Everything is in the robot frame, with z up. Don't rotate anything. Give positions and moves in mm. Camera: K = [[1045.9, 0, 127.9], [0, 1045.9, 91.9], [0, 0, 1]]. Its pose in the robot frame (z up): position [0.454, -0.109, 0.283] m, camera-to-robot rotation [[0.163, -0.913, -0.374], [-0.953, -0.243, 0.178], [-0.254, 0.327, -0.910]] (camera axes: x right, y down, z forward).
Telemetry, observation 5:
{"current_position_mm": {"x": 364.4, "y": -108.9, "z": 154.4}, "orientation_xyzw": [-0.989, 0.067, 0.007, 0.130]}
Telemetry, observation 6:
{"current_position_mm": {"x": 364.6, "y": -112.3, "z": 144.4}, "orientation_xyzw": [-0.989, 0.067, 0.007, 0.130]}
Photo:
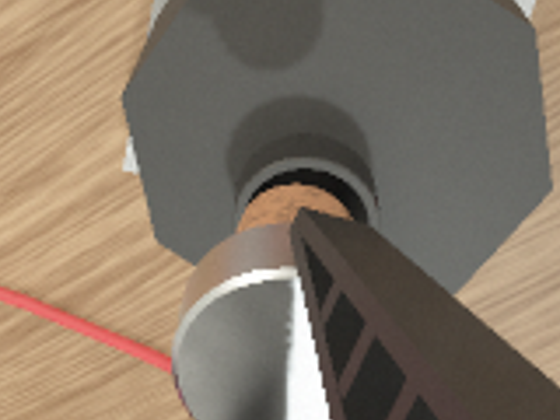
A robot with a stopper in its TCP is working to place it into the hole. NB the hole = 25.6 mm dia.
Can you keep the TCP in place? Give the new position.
{"x": 364.6, "y": -112.3, "z": 144.4}
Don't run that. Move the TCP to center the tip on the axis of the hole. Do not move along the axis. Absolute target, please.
{"x": 353.6, "y": -116.6, "z": 144.0}
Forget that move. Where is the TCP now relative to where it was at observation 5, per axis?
{"x": 0.2, "y": -3.4, "z": -10.0}
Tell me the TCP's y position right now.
-112.3
